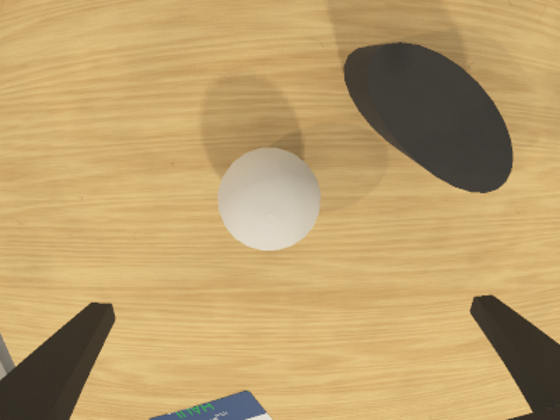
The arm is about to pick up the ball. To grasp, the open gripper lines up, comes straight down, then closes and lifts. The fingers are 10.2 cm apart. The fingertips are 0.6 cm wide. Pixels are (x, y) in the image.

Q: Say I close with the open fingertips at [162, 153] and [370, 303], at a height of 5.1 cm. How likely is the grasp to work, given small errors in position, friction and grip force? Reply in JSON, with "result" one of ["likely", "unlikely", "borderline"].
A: {"result": "unlikely"}
